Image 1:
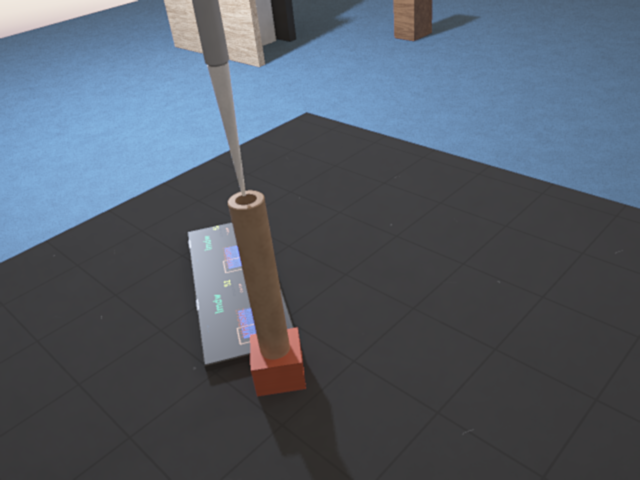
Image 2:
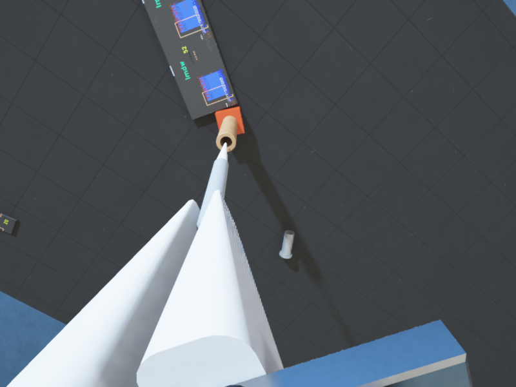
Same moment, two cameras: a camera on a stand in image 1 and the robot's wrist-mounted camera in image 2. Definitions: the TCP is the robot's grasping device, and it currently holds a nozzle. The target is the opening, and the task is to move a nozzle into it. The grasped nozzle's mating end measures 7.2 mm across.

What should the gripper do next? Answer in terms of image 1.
It's lined up and straight, so push it straight in.

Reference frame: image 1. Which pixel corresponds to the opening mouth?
[245, 199]

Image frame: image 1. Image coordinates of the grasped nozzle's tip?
[243, 194]

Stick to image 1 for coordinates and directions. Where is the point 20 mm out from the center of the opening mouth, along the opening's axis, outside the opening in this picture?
[236, 152]

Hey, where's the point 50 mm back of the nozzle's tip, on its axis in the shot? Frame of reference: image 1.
[218, 66]

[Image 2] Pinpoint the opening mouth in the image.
[226, 142]

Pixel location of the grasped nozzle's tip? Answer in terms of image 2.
[225, 143]

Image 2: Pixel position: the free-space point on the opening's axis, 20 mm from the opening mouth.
[224, 149]

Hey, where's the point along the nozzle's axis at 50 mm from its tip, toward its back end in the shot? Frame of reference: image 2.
[221, 164]

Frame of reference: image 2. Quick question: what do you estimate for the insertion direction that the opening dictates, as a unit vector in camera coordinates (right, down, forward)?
[-0.04, -0.36, 0.93]

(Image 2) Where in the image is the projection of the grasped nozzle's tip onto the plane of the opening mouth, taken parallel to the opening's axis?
[225, 143]

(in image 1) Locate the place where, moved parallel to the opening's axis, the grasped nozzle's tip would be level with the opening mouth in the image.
[244, 200]

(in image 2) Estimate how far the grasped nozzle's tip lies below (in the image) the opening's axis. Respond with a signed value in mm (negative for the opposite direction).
0.5

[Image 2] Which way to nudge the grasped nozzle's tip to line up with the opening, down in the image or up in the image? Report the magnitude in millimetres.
Up, 0.5 mm

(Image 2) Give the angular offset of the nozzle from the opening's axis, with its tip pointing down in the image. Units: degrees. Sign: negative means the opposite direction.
-0.2
